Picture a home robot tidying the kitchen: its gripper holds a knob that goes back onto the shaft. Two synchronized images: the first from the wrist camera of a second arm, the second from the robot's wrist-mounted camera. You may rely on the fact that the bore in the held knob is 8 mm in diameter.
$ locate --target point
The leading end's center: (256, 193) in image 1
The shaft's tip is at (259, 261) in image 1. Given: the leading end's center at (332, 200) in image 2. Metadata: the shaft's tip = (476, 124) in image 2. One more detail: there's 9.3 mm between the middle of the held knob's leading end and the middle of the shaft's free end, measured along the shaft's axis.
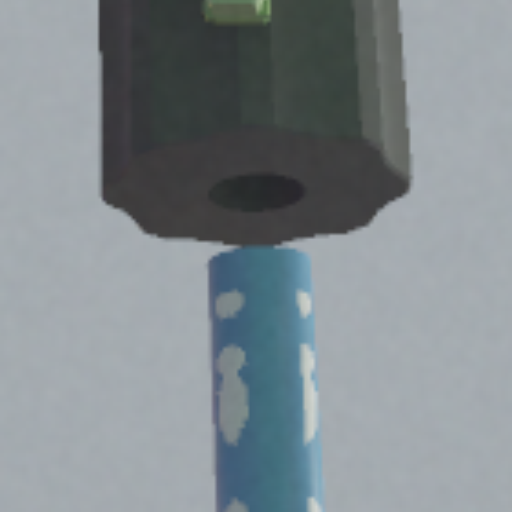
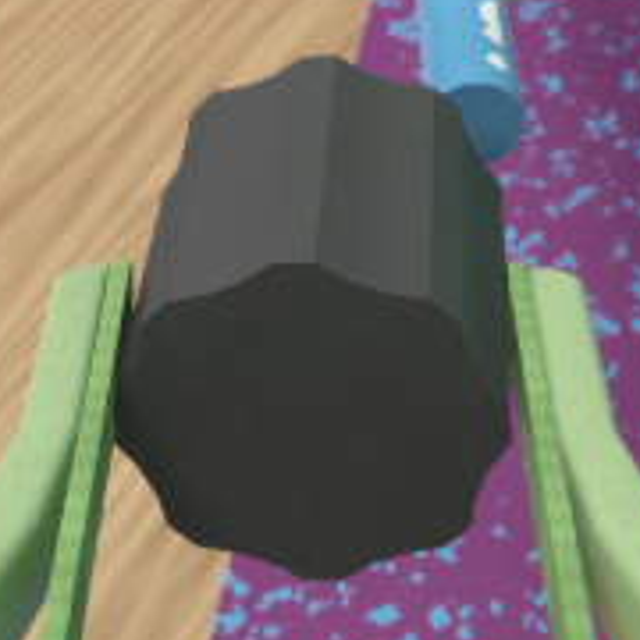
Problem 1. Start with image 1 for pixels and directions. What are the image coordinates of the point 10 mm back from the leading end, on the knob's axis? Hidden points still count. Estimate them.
(252, 82)
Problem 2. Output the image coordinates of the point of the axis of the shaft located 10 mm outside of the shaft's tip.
(253, 135)
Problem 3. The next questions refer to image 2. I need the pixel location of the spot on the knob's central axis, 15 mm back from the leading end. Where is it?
(318, 334)
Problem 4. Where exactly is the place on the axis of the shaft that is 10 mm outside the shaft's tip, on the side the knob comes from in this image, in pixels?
(486, 201)
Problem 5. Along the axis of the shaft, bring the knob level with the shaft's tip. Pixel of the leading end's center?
(332, 128)
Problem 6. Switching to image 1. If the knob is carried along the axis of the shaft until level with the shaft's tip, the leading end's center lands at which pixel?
(261, 303)
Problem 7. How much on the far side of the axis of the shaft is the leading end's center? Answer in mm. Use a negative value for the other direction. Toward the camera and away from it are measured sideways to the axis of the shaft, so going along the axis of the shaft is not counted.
+11.4
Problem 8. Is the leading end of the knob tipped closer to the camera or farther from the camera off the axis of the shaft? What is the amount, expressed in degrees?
4 degrees closer
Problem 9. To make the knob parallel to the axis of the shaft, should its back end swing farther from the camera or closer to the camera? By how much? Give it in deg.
4 degrees closer
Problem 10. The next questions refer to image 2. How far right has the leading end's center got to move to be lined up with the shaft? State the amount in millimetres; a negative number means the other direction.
+11.4
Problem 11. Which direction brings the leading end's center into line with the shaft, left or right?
Right
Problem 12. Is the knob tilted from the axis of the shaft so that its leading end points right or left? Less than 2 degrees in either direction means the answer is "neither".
Right
